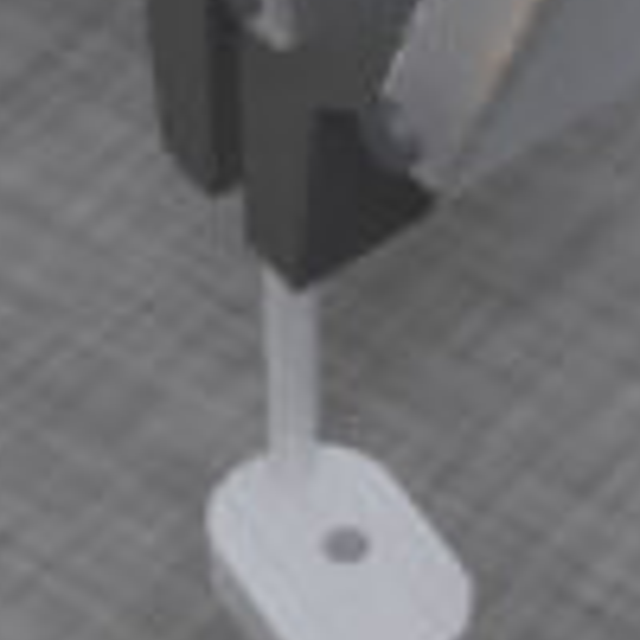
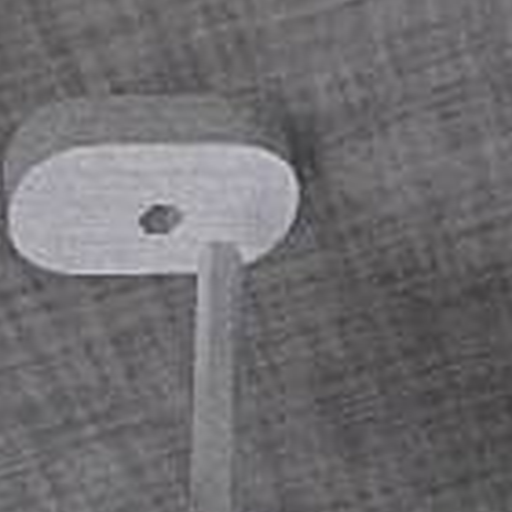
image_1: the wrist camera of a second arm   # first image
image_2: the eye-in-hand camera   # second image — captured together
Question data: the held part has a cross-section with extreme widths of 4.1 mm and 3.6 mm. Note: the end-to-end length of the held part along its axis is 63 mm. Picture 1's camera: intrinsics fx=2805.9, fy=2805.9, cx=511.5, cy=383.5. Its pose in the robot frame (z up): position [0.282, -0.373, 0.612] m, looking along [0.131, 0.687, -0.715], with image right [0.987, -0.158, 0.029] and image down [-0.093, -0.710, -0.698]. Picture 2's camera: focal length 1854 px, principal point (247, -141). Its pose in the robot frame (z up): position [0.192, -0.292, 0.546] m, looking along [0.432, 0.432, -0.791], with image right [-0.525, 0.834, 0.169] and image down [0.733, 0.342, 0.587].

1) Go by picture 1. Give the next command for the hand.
Tilt the held part's back end 11.3° farther from the camera, pivoting on its tip. Move the held part 5 mm right and 2 mm closer to the camera. Then guide it straight in.
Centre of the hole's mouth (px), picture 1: (346, 545)
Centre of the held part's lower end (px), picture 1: (292, 472)
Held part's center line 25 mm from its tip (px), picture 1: (292, 310)
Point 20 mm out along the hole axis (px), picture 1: (343, 388)
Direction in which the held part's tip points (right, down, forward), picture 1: [-0.06, 0.55, 0.84]
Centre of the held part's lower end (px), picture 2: (220, 253)
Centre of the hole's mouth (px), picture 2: (161, 219)
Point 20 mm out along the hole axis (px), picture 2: (191, 388)
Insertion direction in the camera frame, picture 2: [-0.17, -0.59, 0.79]
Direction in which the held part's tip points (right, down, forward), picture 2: [0.00, -0.51, 0.86]
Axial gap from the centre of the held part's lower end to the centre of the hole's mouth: 7 mm
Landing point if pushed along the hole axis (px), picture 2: (208, 198)
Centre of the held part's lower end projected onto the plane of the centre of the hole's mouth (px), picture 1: (294, 526)
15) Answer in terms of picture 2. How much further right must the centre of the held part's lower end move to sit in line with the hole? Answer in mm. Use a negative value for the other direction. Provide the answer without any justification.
-5
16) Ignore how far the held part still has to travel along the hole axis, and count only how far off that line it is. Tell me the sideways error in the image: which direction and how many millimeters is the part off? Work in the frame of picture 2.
Right, 5 mm
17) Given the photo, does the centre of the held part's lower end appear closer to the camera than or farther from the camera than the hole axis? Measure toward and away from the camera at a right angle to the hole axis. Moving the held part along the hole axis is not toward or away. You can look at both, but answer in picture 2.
Closer
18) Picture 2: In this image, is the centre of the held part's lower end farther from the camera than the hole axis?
No
